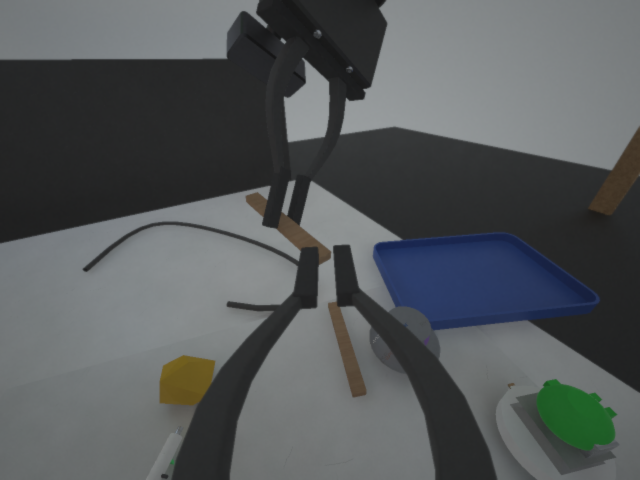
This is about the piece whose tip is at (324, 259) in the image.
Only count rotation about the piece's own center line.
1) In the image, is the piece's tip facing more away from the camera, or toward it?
toward
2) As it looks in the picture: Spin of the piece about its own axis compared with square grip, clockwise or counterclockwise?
counterclockwise
